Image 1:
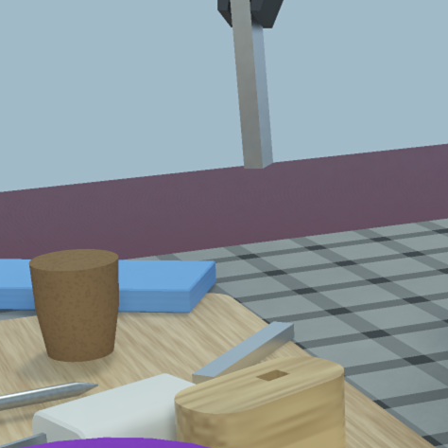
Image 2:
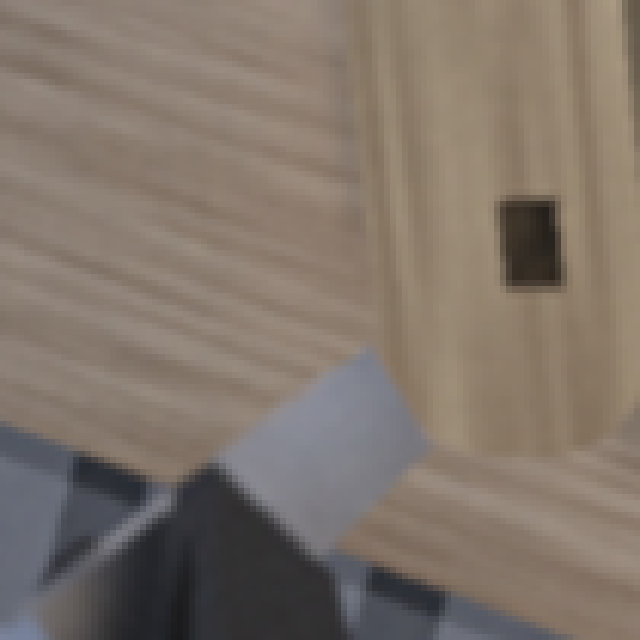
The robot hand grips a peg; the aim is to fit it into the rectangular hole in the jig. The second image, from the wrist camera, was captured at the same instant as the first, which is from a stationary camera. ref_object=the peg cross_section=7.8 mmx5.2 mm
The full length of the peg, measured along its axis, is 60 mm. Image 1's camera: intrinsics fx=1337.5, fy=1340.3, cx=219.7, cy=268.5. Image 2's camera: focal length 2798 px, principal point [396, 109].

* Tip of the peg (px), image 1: [258, 165]
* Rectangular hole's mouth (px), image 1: [272, 375]
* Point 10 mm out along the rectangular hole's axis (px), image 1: [271, 339]
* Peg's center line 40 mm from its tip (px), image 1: [246, 8]
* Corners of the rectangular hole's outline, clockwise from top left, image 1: [254, 376], [276, 369], [290, 373], [268, 381]
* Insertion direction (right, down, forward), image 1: [0.05, 0.97, 0.25]
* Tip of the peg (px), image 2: [369, 414]
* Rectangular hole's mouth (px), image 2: [530, 244]
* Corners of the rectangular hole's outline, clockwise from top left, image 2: [495, 200], [555, 196], [565, 288], [504, 291]
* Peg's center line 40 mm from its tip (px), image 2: [173, 587]
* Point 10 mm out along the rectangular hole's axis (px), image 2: [502, 268]
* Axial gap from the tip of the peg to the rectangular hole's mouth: 57 mm
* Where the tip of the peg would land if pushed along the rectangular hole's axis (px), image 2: [554, 242]
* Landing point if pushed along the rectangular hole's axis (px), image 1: [267, 373]
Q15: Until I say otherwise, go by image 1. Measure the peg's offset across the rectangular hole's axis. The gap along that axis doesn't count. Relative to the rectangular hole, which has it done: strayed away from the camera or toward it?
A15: away
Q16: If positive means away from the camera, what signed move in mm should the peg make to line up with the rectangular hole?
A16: -2 mm
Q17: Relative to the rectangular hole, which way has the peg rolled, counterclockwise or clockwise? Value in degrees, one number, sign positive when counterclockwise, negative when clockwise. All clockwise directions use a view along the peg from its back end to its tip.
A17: 26.8
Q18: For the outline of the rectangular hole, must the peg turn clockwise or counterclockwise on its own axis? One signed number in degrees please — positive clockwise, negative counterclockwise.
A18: 26.8
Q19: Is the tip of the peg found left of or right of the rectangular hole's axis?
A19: Left
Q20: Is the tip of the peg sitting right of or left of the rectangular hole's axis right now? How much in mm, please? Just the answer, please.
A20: Left, 1 mm
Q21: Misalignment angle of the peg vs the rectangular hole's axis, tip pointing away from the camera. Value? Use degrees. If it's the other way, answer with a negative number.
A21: 0.0
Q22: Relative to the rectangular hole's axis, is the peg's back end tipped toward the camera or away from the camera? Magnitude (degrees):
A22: 0.0 degrees
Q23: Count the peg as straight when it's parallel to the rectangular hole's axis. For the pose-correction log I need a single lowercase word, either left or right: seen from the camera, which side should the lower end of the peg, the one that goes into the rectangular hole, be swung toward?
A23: left
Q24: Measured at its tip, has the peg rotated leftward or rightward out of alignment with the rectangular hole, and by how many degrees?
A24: Rightward, 2.3°
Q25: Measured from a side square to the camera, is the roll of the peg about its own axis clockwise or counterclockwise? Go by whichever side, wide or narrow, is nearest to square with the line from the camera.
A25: Clockwise
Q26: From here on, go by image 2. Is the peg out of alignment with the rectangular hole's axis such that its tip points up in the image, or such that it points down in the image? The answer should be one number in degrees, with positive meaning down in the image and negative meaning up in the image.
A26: 1.8
